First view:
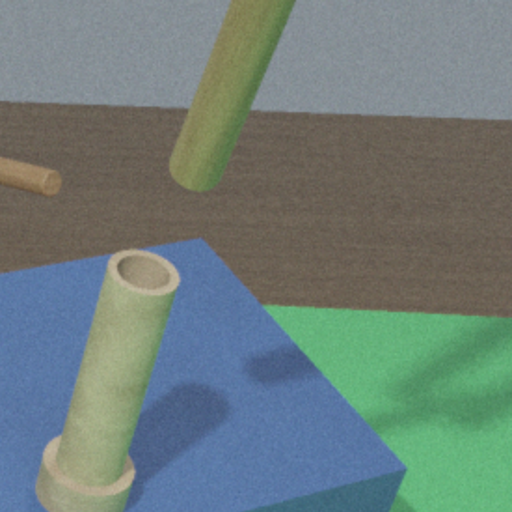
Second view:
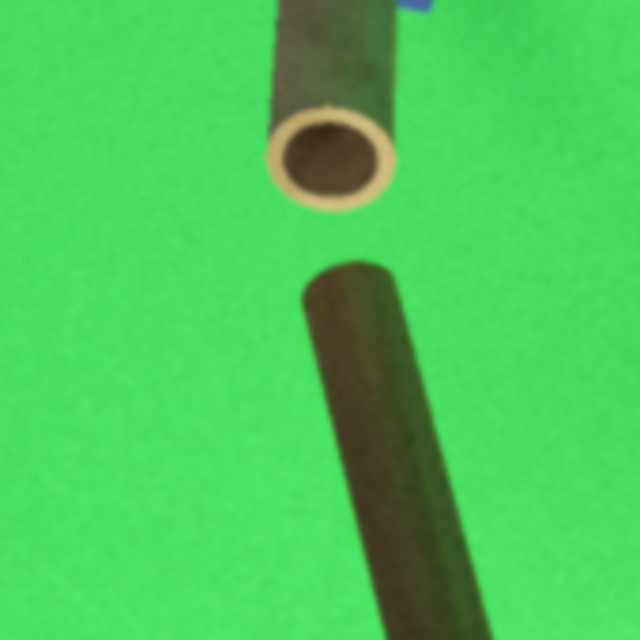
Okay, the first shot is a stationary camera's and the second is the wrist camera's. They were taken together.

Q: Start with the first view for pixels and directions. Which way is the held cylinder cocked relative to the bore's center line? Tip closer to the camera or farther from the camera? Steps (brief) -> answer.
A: If it were straight, the held cylinder would be seen about 58° from end-on
It's seen about 41° from end-on
Its back end leans 58 - 41 = 17° closer to the camera, so its tip points farther from the camera
So: farther
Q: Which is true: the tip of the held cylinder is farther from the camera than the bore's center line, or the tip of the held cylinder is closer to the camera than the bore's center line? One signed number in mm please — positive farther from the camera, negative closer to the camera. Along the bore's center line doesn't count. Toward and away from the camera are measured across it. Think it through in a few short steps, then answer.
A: The first view: tip at (194, 171), bore at (143, 272)
The second view: tip at (347, 286), bore at (330, 160)
Let g be the gap along the axis, d the offset away from the first view's camera, and s the offset to the right in the first view
s ≈ 3.0 mm
In the first view it looks 15.3 mm out along the axis: 0.82 g + 0.57 d = 15.3
In the second view it looks 9.4 mm out along the axis: 0.63 g - 0.6 d - 0.49 s = 9.4
Solving: g = 18.1 mm, d = 0.9 mm
So: 0.9
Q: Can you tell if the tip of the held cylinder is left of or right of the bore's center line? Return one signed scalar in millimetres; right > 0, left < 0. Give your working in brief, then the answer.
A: Tip at (194, 171), bore at (143, 272)
Gap along the axis ≈ 18.0 mm
Pushed straight in, it lands at (164, 274)
Its miss has a component of 20.3 px right
Scale that way ≈ 6.87 px/mm
Offset = 20.3 / 6.87 = 3.0 mm
So: 3.0
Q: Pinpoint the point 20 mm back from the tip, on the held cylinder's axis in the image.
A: (232, 76)
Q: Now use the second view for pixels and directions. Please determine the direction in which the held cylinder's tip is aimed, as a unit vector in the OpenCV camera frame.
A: [-0.23, -0.88, 0.41]
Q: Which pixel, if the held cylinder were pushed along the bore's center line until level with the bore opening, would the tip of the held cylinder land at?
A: (352, 136)
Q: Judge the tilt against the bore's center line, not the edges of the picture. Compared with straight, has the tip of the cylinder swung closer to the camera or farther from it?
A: closer
